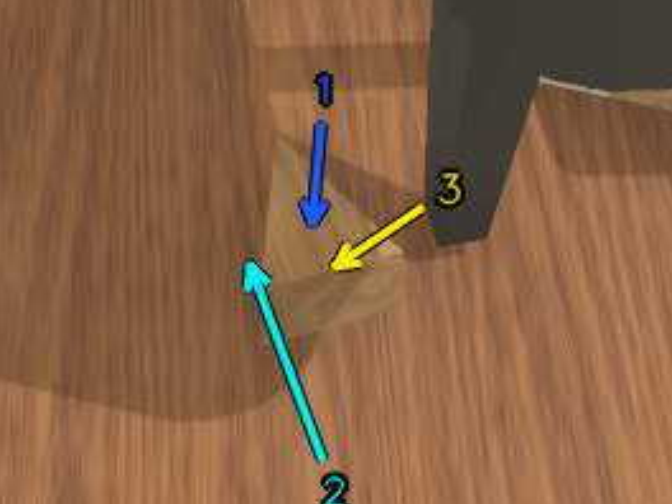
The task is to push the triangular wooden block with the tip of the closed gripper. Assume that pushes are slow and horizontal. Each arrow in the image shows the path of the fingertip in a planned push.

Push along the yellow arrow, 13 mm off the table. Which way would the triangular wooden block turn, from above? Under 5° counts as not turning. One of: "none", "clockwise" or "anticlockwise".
clockwise
